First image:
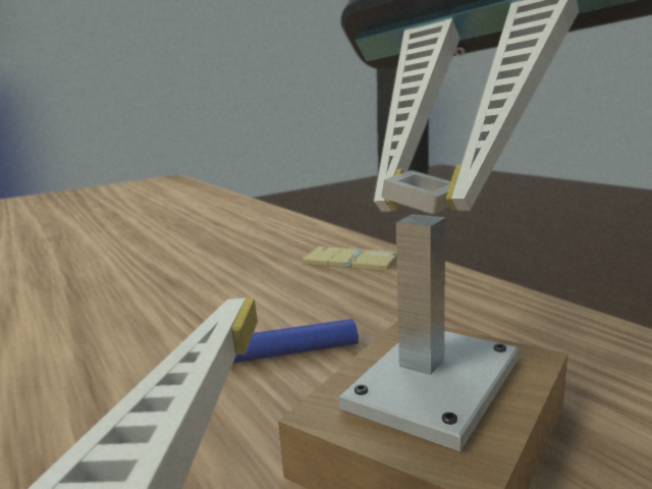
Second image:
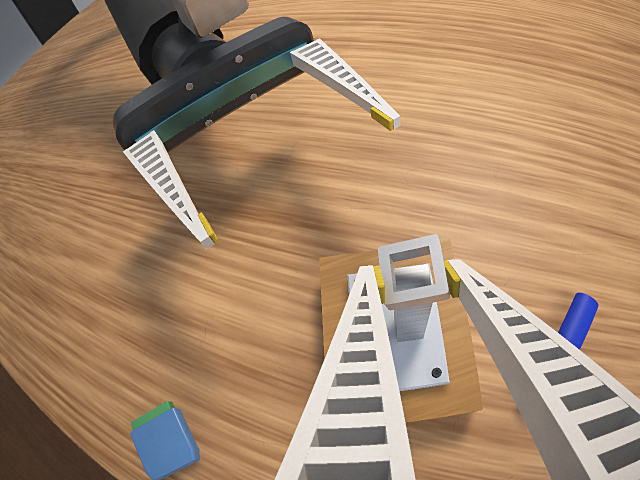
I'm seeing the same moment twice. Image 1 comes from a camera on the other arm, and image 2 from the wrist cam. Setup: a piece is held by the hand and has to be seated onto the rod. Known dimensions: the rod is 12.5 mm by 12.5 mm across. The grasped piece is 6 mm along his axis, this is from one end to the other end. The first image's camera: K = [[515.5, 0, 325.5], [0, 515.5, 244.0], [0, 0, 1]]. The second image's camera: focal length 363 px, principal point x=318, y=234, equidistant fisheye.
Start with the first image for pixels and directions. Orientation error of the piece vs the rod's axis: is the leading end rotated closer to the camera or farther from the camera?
Farther
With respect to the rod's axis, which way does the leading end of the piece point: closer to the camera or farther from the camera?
Farther
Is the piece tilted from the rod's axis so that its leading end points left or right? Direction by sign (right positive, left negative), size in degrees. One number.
-11
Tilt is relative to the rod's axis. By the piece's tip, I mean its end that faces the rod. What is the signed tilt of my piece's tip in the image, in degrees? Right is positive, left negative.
-11°
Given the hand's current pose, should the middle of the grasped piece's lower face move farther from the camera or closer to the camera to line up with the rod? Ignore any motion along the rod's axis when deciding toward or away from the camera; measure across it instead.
Closer
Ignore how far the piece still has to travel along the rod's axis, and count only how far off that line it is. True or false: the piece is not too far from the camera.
False
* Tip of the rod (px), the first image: x=420, y=220
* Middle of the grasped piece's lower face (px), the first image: x=420, y=199
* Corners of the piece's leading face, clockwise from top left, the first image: x=380, y=197, x=408, y=186, x=458, y=202, x=433, y=214
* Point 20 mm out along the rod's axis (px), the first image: x=420, y=161
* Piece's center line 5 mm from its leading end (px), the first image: x=422, y=185
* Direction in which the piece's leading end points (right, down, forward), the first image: [-0.11, 0.91, 0.40]
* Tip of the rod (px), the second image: x=412, y=283
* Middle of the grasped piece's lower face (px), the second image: x=415, y=276
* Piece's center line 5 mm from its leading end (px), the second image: x=412, y=270
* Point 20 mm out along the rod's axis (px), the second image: x=414, y=256
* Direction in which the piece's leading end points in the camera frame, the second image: [0.40, 0.47, 0.79]
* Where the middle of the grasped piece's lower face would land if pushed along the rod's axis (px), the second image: x=414, y=284
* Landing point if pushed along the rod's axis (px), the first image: x=420, y=219
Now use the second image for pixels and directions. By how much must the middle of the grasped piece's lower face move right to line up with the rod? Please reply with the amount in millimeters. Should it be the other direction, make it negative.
-0.6
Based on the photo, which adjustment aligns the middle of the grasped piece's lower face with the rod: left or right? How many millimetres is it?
Left, 0.6 mm
